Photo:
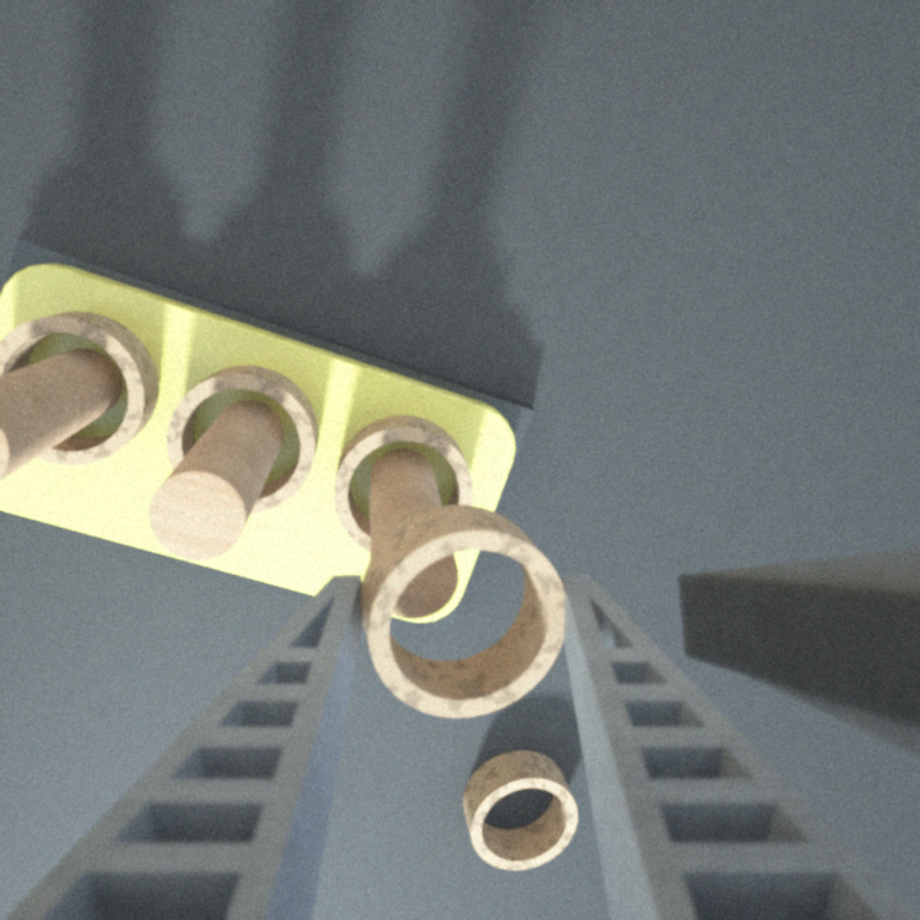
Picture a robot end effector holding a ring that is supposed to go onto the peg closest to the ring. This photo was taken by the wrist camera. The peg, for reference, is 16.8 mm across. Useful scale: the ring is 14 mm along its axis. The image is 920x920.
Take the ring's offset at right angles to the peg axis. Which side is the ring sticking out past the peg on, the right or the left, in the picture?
right
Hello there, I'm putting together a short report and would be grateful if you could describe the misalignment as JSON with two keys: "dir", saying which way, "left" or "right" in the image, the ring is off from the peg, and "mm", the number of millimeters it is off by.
{"dir": "right", "mm": 7}
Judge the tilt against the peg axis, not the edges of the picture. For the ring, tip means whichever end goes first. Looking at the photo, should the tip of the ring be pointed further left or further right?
It should be pointed further right.
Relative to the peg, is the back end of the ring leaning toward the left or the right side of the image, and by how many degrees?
Toward the right side, 7 degrees
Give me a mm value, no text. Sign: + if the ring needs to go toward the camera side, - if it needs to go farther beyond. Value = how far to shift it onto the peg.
3
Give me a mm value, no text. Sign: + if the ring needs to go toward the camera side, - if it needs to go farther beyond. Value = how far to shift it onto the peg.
3
